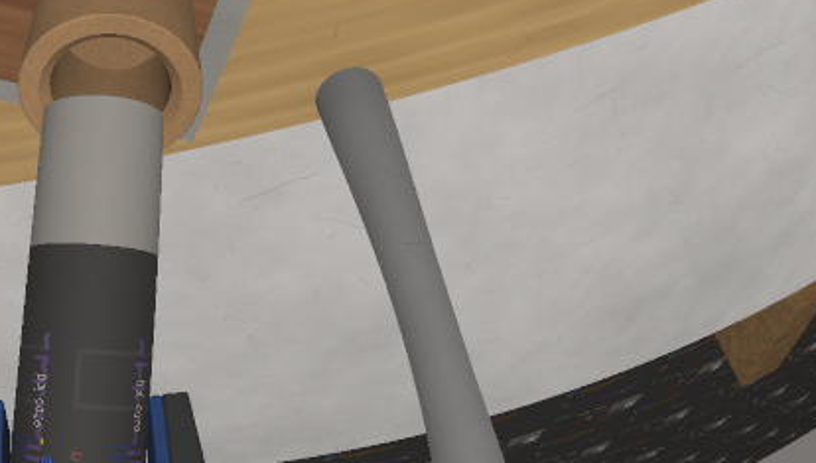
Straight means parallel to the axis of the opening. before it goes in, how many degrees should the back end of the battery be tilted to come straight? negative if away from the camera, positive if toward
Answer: +32°

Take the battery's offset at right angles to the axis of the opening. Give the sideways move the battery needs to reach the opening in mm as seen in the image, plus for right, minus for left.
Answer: +0.9 mm

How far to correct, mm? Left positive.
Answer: -0.9 mm
